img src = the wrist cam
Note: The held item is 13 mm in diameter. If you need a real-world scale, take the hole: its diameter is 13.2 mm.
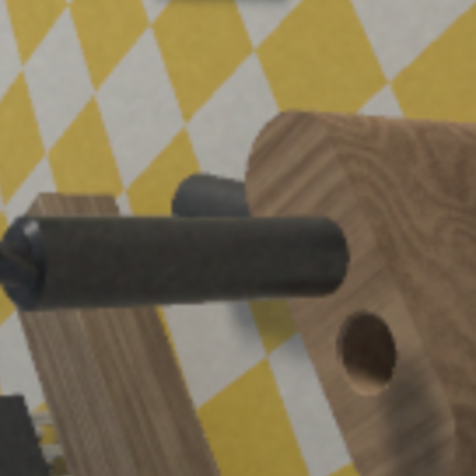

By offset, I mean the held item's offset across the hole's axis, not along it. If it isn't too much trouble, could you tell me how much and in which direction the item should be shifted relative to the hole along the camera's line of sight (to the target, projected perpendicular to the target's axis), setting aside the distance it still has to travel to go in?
4.4 mm away from the camera
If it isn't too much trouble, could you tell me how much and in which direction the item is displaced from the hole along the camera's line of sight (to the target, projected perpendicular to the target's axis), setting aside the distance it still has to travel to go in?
4.4 mm toward the camera
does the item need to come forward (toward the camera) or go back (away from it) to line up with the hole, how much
back, 4.4 mm
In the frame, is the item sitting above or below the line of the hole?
Above
